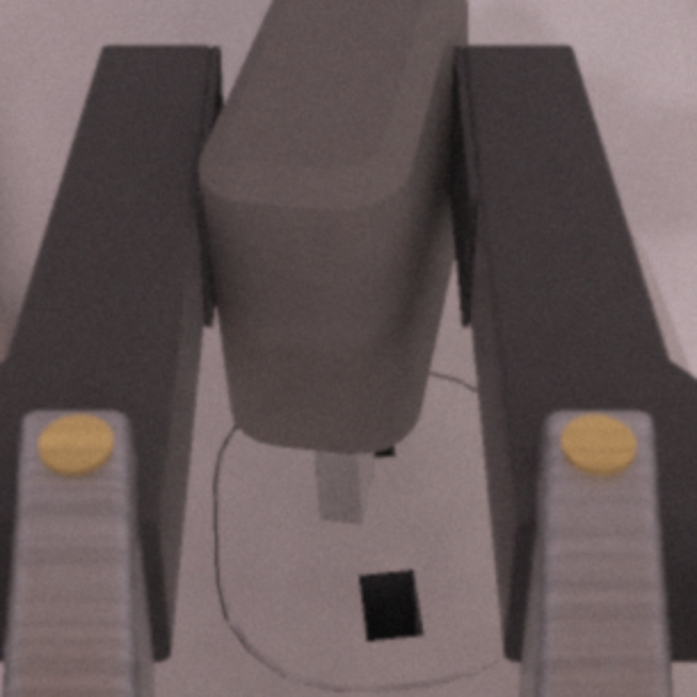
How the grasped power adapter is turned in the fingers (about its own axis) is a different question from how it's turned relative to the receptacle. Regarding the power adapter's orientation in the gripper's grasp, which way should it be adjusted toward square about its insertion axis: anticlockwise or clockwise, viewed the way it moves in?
Anticlockwise
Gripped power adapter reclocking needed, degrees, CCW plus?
+11°
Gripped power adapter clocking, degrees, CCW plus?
-11°
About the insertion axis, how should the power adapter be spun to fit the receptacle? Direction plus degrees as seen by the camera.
CCW 16°
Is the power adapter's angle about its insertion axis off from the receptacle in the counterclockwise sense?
No.
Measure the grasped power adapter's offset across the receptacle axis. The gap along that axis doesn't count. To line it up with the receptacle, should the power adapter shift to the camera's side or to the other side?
the camera's side
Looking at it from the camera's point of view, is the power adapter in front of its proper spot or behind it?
behind
